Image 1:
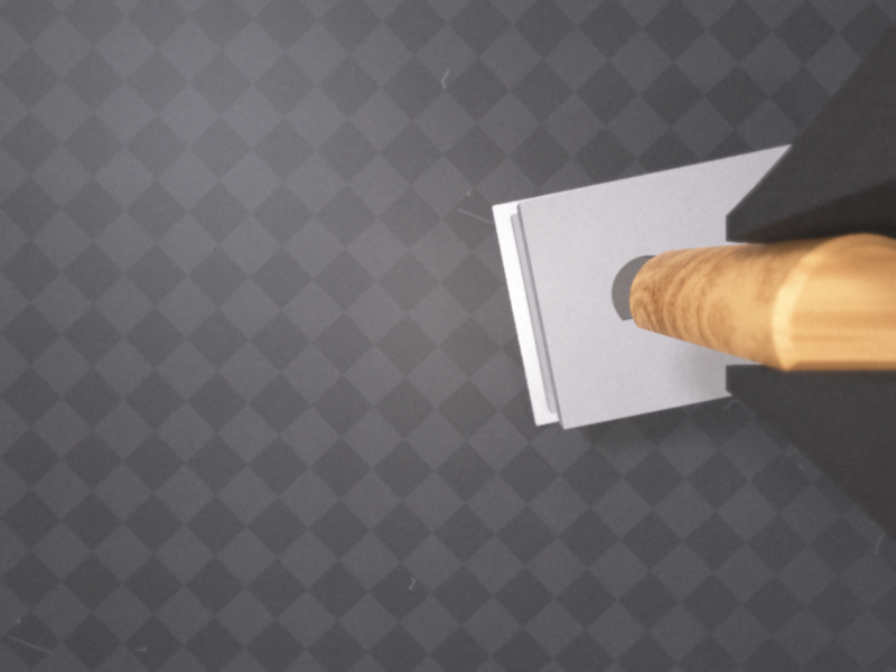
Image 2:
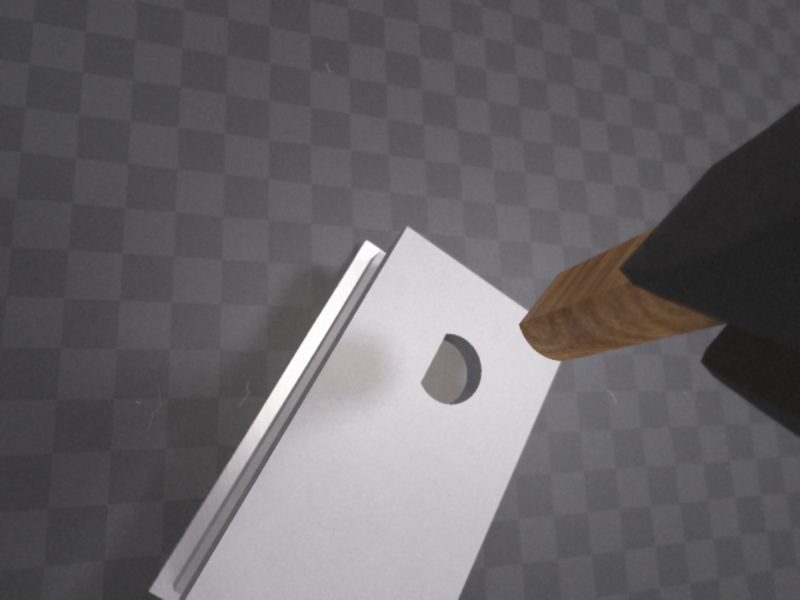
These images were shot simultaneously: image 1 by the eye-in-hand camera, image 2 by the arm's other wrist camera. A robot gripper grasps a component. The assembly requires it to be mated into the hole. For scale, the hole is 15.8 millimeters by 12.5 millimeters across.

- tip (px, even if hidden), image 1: (676, 299)
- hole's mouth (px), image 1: (649, 293)
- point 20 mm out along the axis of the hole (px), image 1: (680, 292)
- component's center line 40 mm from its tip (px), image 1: (816, 316)
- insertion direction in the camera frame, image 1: [0.01, -0.05, 1.00]
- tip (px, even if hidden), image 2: (554, 317)
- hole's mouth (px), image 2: (450, 368)
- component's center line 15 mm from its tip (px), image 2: (608, 297)
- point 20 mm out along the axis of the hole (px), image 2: (494, 357)
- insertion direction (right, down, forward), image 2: [-0.35, 0.21, 0.91]
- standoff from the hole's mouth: 35.9 mm
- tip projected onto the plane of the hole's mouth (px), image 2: (460, 346)
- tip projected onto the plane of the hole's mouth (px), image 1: (621, 299)
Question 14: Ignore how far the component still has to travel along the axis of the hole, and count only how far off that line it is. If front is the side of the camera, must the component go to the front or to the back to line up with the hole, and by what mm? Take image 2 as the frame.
To the front, 4.1 mm.
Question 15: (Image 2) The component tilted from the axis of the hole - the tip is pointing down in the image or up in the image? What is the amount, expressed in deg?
down, 1°
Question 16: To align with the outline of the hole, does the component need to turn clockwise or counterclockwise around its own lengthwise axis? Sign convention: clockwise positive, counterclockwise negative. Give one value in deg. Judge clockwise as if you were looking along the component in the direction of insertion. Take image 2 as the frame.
-12
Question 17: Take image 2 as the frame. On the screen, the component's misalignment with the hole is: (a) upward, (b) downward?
(a) upward
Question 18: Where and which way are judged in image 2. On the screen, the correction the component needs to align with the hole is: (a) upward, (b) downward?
(b) downward
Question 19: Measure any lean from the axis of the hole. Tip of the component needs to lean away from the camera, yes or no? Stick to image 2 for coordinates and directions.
No
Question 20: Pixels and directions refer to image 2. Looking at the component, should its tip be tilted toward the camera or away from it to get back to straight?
toward
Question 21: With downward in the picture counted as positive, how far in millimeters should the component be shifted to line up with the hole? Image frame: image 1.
-1.3 mm
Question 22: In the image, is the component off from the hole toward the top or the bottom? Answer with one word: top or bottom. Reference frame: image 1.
bottom
